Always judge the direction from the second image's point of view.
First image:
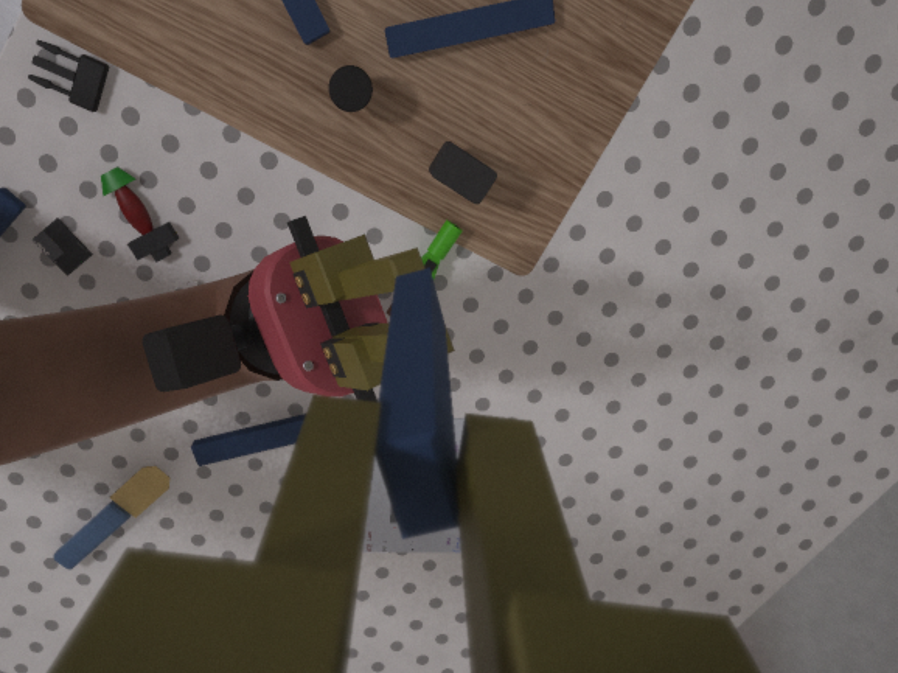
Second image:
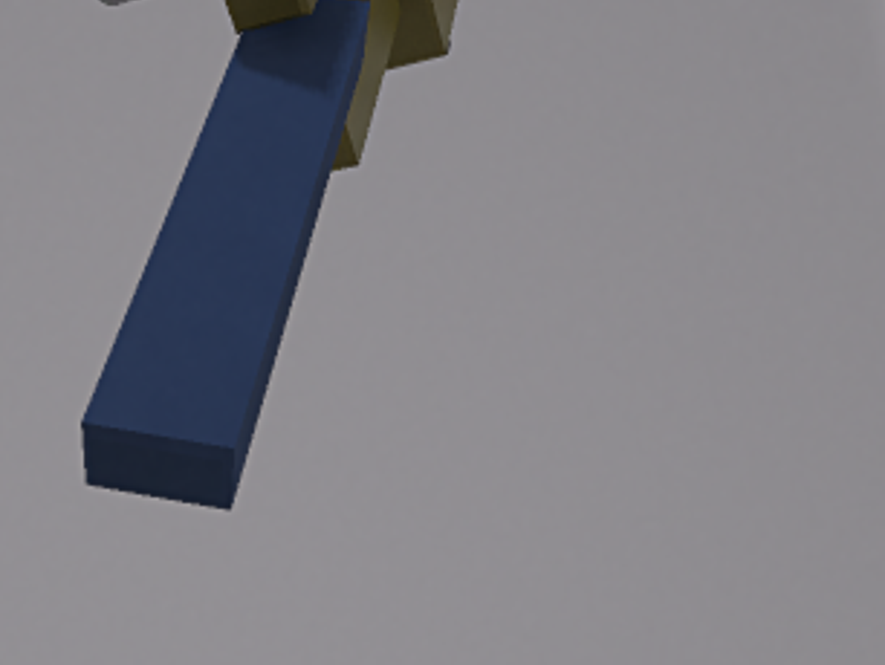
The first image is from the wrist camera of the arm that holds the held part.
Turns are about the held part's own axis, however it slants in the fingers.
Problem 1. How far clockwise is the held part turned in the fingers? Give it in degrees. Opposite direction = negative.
22
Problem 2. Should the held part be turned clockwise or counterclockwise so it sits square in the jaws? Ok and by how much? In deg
counterclockwise, 22°
